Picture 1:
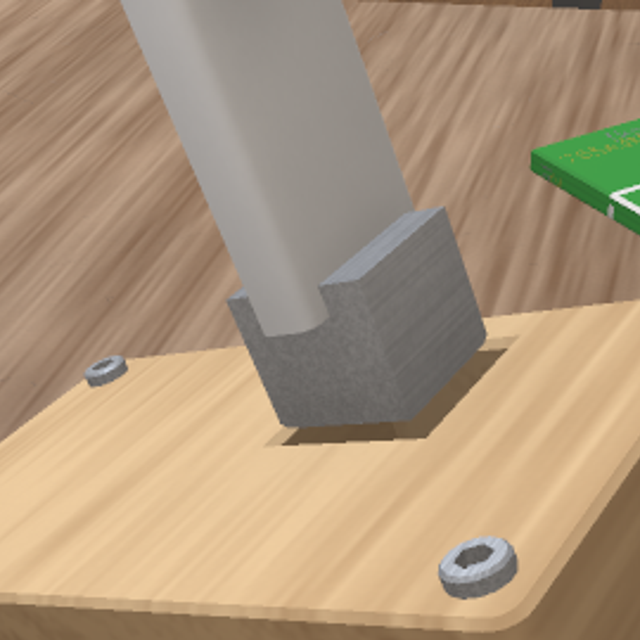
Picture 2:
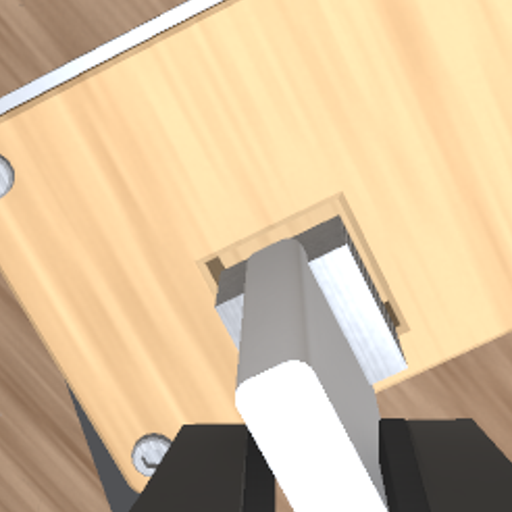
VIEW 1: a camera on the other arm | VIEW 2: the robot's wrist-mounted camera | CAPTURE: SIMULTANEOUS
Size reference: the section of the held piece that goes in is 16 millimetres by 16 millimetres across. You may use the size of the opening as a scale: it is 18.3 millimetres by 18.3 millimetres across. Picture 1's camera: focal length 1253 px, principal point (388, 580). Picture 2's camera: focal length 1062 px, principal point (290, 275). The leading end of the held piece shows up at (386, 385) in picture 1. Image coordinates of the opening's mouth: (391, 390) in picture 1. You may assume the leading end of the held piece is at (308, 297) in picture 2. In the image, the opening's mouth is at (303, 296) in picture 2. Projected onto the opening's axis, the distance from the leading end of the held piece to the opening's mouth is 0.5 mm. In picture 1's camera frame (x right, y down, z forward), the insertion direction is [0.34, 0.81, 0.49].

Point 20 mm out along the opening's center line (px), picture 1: (319, 201)
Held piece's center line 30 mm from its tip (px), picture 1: (271, 88)
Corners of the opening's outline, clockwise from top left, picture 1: (273, 441), (365, 354), (509, 340), (422, 434)
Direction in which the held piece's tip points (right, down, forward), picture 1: [0.34, 0.81, 0.48]
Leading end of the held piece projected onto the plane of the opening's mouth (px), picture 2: (308, 296)
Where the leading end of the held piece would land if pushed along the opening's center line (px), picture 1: (388, 390)
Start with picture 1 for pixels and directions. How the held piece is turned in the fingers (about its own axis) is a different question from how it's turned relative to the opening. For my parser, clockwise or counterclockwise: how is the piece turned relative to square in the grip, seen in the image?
counterclockwise
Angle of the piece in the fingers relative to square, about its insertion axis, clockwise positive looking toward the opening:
-25.3°
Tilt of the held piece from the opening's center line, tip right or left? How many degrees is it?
Right, 0.2°
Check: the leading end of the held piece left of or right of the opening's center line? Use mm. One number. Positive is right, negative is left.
0
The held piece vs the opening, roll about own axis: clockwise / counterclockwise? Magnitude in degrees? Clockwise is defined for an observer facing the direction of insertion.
0.0°
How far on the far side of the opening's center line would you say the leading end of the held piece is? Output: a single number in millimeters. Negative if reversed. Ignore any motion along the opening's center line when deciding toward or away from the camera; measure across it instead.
0
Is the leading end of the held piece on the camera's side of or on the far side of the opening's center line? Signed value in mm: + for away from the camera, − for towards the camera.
0
